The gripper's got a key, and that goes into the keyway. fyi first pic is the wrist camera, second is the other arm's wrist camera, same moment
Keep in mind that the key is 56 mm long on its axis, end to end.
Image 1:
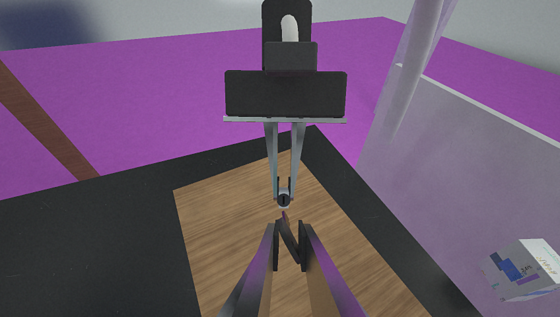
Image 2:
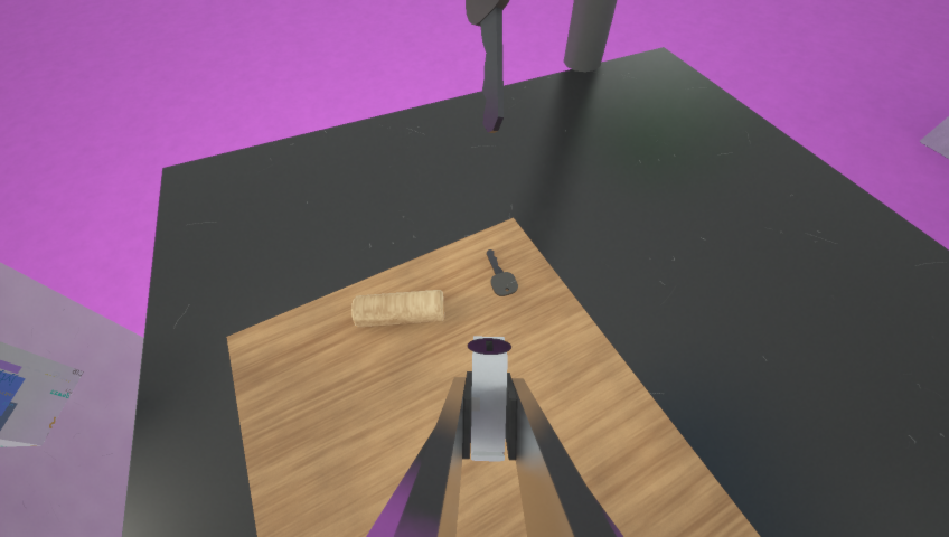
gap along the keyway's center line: 67.0 mm
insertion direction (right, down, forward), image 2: [-0.01, 0.99, 0.17]
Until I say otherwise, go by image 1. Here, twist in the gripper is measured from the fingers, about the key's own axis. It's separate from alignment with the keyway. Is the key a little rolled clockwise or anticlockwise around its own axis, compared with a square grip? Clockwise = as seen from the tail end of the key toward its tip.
anticlockwise
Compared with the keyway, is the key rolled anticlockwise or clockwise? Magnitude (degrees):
30° anticlockwise
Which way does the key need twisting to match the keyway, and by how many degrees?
Clockwise, 30°
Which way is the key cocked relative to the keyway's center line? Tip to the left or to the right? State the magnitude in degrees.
2° left
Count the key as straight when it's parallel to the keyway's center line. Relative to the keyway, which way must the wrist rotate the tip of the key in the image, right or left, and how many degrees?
Right, 2 degrees
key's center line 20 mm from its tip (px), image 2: (491, 59)
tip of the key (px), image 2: (493, 131)
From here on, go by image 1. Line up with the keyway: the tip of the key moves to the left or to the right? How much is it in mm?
0.5 mm left
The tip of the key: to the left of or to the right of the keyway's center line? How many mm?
0.5 mm right
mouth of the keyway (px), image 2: (489, 345)
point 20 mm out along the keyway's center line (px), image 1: (283, 204)
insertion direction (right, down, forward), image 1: [0.00, -0.02, 1.00]
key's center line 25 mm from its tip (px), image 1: (287, 227)
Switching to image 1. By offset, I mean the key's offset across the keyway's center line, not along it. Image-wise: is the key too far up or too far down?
Too far up
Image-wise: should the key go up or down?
Down
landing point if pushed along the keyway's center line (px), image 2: (488, 349)
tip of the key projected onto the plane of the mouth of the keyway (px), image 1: (284, 197)
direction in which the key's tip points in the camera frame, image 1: [-0.03, -0.07, 1.00]
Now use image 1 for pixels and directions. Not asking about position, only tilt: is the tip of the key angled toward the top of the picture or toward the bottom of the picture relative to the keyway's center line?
up
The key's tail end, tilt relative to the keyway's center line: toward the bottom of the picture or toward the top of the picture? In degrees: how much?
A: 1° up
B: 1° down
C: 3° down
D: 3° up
C
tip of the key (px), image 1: (285, 214)
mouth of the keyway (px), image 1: (283, 200)
